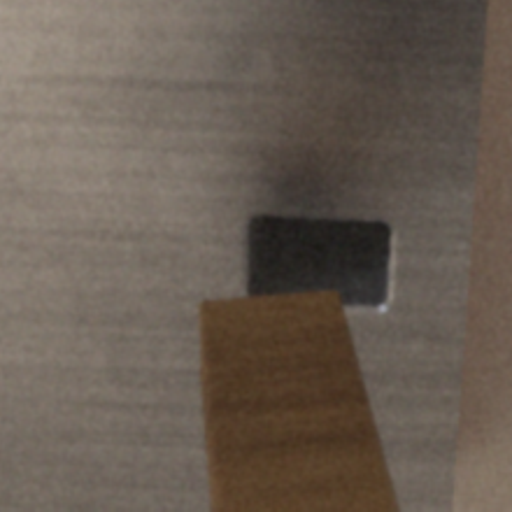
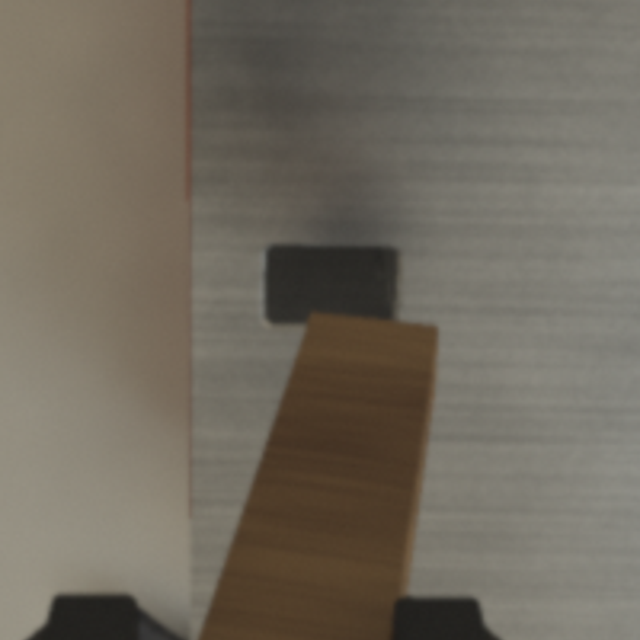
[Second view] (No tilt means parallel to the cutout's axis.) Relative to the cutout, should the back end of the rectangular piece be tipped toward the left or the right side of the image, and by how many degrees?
Toward the right side, 11 degrees
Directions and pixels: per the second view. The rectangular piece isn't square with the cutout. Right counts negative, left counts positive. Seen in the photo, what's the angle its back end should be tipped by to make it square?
-11°
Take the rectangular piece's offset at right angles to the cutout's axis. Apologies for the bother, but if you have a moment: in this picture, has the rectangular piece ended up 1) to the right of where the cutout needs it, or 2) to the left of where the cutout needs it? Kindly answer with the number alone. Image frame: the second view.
1
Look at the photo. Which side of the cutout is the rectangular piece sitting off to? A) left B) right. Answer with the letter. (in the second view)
B
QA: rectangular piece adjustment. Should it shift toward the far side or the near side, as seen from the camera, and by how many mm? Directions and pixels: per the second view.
Near side, 0.7 mm
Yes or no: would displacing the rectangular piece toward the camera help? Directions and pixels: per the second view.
Yes
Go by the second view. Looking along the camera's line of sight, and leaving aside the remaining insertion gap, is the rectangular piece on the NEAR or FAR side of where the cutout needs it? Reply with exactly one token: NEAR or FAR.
FAR
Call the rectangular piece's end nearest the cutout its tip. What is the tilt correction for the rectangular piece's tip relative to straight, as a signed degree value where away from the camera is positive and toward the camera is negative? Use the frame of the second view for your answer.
-2°
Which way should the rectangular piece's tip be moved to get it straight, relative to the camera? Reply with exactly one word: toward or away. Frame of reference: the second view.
toward
